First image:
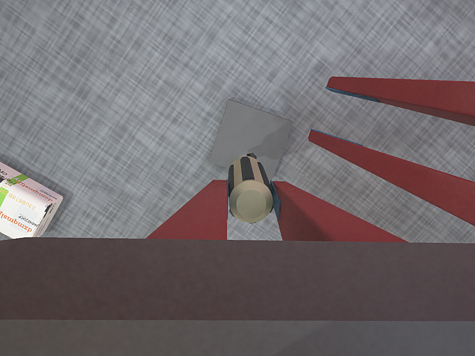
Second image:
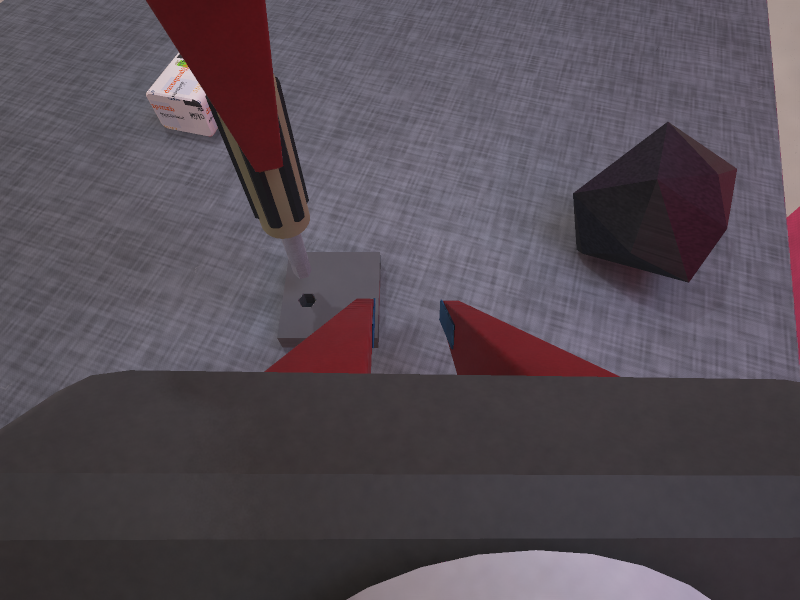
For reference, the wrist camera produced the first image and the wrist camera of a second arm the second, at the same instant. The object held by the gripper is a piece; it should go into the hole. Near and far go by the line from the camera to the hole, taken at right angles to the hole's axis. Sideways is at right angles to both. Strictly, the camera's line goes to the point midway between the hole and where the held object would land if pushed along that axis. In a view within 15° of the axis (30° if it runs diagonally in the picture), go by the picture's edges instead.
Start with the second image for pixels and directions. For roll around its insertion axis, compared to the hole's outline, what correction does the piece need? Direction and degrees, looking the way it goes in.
Clockwise 16.8°

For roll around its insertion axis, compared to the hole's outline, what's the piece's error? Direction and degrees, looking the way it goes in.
Counterclockwise 16.8°

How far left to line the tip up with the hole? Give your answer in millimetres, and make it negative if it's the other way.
2.3

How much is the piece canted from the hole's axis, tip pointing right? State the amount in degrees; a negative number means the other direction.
-0.5

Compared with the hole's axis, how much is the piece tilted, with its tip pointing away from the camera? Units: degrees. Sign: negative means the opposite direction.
-0.8

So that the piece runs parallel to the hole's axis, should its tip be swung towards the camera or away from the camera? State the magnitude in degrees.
0.8° away

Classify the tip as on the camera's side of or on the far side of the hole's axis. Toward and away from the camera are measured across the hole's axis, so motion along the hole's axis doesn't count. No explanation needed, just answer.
far side

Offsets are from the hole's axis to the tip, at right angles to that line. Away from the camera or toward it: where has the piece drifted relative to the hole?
Away from it
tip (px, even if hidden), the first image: [244, 159]
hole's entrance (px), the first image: [250, 158]
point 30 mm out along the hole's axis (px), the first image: [254, 168]
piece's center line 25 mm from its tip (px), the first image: [245, 167]
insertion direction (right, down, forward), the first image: [-0.04, -0.25, 0.97]
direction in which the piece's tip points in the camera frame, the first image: [-0.03, -0.24, 0.97]
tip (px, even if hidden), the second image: [303, 272]
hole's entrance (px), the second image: [307, 300]
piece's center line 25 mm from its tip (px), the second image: [291, 237]
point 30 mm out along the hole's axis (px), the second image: [294, 264]
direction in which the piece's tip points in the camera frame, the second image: [0.00, 0.50, 0.87]
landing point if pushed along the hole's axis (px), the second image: [308, 289]
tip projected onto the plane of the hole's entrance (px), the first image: [243, 155]
